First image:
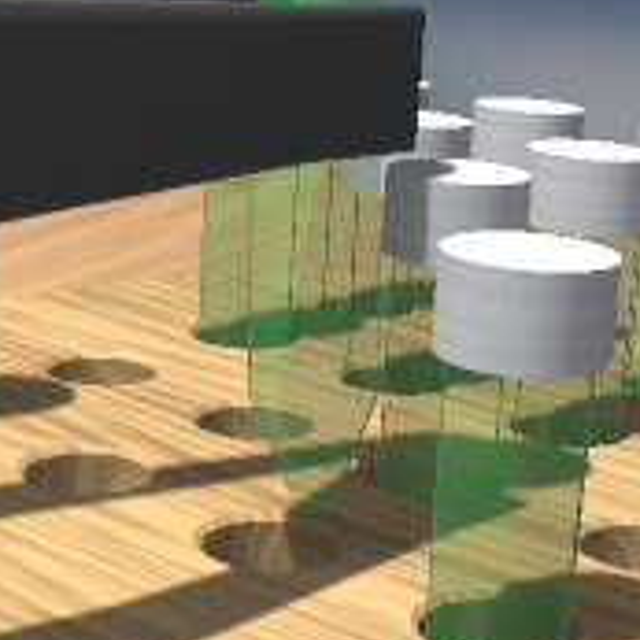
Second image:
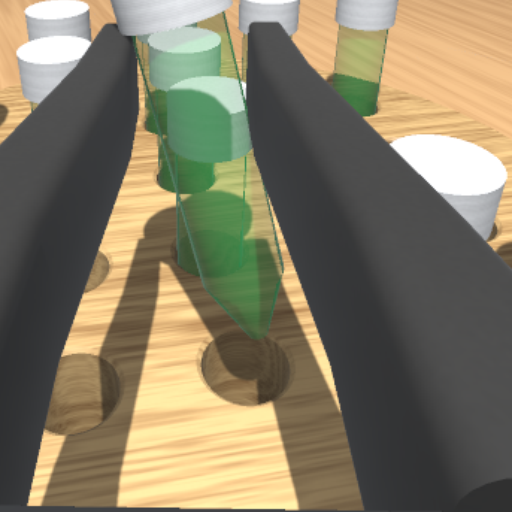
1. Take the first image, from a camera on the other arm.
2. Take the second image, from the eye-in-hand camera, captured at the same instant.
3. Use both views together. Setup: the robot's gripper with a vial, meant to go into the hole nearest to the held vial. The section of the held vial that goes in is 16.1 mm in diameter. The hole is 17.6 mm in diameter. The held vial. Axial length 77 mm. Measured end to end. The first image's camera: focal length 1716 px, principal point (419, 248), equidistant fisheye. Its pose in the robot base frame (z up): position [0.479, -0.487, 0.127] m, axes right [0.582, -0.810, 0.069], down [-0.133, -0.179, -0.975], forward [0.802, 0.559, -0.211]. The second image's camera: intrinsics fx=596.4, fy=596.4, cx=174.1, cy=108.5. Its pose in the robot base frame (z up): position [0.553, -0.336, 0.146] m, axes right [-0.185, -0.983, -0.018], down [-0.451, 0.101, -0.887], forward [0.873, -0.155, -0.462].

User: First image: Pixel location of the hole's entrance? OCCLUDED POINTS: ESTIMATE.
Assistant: (272, 540)
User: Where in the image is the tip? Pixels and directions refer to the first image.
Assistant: (312, 511)
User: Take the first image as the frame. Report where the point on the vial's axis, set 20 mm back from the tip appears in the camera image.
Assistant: (314, 348)
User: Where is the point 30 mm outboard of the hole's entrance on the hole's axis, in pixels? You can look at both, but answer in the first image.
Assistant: (283, 303)
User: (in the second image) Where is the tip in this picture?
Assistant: (258, 332)
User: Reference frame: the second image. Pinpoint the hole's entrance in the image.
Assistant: (245, 362)
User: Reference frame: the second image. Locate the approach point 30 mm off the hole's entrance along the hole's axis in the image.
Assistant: (251, 243)
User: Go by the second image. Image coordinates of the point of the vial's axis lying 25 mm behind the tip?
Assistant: (230, 225)
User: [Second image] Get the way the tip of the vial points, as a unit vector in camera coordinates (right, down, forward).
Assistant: [0.25, 0.91, 0.31]
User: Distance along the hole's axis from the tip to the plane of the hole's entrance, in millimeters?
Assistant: 3.9 mm
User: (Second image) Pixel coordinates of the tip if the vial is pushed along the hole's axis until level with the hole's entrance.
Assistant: (257, 345)
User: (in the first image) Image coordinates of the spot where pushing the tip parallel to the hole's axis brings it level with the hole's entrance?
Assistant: (311, 541)
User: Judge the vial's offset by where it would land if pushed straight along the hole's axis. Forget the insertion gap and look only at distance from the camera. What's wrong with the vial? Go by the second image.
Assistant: Too far from the camera.
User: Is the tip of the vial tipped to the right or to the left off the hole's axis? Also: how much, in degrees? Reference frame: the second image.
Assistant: 15° right
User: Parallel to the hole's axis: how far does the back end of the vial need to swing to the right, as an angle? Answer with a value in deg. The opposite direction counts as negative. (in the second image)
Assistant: +15
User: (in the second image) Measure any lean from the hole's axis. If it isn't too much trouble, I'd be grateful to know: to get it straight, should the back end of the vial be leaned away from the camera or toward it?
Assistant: Toward
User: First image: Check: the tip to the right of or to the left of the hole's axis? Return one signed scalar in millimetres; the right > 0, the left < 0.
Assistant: +4.8
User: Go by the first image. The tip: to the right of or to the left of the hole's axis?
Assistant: right
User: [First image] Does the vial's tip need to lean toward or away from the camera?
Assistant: It needs to lean away from the camera.
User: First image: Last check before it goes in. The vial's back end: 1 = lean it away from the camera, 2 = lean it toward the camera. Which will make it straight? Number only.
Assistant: 2
